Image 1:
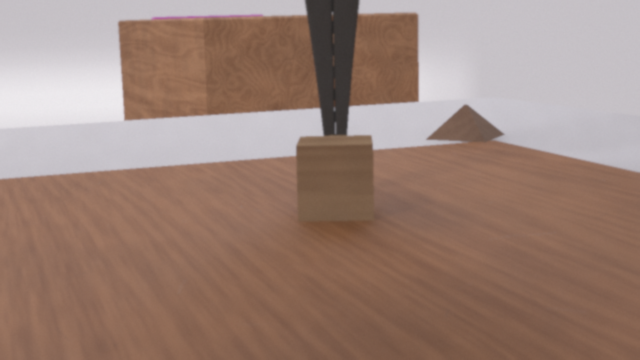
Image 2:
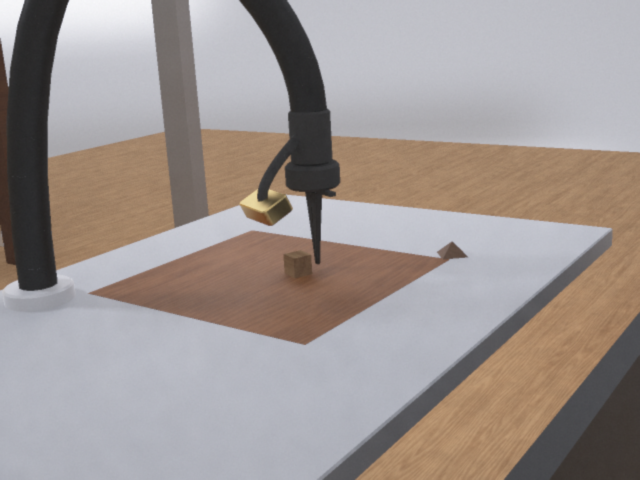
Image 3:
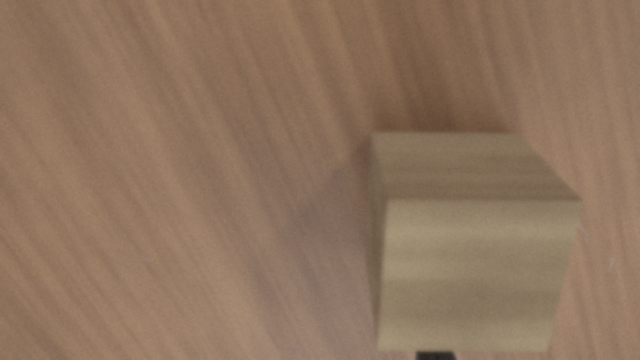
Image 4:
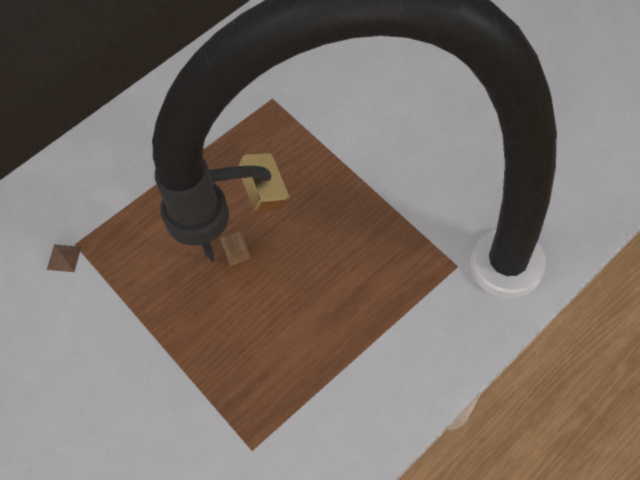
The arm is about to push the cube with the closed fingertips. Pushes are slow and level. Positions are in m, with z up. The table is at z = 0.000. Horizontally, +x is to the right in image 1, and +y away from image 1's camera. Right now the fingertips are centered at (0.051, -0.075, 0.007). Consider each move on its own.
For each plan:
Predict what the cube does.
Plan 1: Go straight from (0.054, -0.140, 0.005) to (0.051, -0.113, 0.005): It slides along with almost no turn.
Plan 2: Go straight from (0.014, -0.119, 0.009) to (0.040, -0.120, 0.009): It slides, and turns counterclockwise by about 15° (seen from above).
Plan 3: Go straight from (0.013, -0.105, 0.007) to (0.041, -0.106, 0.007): It slides along with almost no turn.
